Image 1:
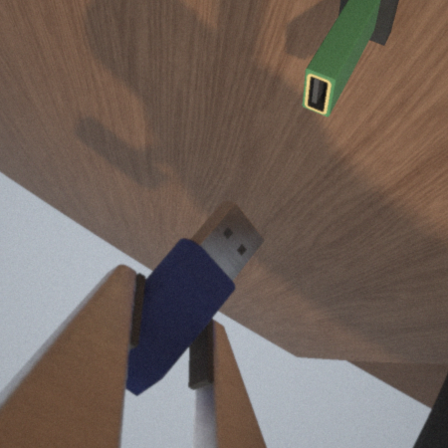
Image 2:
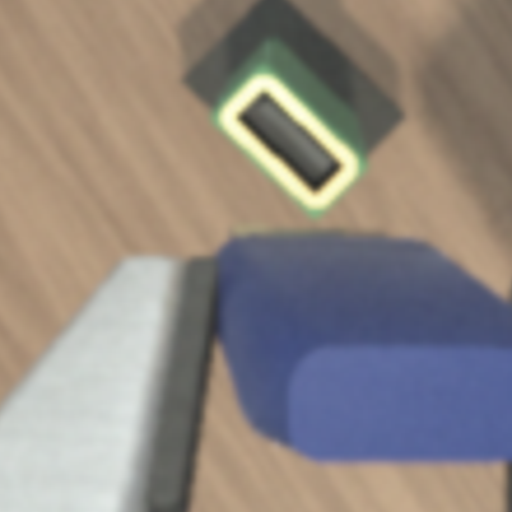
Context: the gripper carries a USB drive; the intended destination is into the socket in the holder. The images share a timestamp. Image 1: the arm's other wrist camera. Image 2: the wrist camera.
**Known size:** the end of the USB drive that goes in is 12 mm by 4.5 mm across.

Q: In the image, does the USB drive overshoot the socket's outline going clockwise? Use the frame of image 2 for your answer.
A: No.
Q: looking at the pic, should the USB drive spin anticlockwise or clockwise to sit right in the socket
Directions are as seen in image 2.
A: clockwise
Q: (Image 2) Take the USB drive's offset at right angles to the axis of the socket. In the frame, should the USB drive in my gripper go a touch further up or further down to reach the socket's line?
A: up
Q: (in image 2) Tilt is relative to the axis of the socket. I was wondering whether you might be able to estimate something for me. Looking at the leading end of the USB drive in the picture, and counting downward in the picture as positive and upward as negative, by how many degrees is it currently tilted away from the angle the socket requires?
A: +3°
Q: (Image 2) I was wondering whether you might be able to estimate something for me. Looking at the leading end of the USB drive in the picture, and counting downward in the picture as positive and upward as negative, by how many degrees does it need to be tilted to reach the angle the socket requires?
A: -3°
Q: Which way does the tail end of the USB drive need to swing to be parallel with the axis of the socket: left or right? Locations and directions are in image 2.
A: Left
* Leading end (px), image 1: (244, 220)
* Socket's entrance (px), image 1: (317, 94)
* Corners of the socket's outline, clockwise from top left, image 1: (310, 75), (328, 82), (323, 112), (307, 105)
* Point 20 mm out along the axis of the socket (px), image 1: (284, 151)
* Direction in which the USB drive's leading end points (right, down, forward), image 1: [0.62, -0.73, 0.27]
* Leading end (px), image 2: (305, 257)
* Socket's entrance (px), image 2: (290, 142)
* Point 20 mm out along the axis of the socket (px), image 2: (287, 172)
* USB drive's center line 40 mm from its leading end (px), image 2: (409, 390)
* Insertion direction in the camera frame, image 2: [-0.11, -0.07, 0.99]
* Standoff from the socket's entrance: 42 mm
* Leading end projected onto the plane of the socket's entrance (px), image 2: (306, 171)
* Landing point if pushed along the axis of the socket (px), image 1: (322, 87)
